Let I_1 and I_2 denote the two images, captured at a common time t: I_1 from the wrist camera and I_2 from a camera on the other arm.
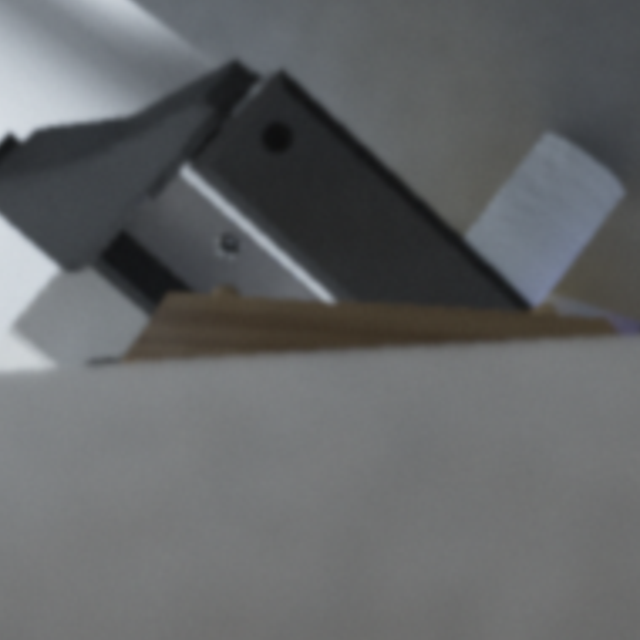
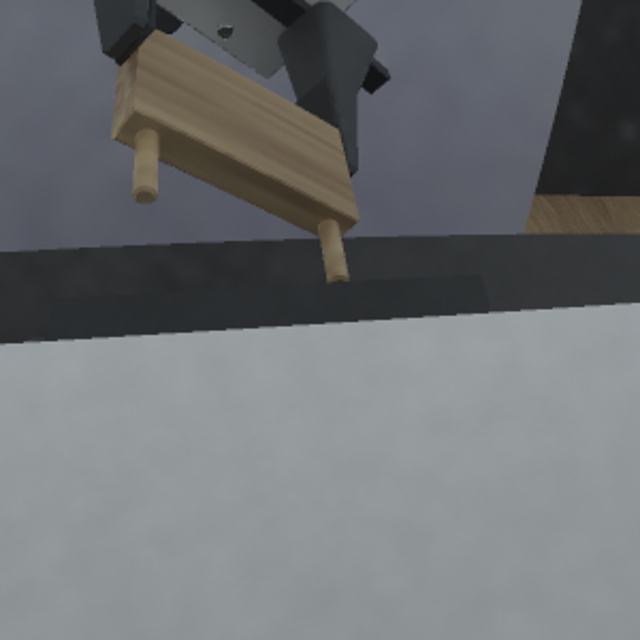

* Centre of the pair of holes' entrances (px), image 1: [385, 237]
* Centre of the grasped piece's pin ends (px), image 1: [385, 307]
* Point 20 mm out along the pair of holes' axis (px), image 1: [405, 257]
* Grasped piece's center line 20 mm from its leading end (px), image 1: [387, 346]
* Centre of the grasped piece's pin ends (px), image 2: [248, 243]
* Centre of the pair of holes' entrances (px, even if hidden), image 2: [229, 329]
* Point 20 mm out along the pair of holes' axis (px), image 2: [230, 250]
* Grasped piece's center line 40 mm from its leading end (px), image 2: [236, 105]
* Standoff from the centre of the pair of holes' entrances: 13.8 mm
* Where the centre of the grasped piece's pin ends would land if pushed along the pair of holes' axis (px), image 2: [249, 300]
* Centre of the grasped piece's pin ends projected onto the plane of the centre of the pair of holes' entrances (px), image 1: [373, 289]

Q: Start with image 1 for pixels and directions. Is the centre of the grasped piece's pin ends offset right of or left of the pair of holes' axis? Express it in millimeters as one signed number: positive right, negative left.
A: -1.7

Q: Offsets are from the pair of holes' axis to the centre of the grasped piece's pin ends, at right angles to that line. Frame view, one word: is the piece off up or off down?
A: down

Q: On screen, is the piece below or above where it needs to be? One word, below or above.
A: below

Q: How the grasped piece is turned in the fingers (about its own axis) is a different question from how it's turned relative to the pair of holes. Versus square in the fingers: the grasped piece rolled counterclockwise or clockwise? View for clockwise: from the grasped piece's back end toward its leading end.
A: Clockwise

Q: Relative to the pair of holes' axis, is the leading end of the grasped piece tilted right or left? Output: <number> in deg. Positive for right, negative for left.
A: 6

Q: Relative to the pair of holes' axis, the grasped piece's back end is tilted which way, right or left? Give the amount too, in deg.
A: Left, 6°

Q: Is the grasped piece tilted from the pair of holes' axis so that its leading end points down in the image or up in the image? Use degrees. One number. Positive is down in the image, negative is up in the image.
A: -2

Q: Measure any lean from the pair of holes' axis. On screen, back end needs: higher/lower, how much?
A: Higher, 2°

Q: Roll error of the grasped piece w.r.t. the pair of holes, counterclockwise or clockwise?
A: Counterclockwise

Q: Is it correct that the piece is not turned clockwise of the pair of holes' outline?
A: Yes
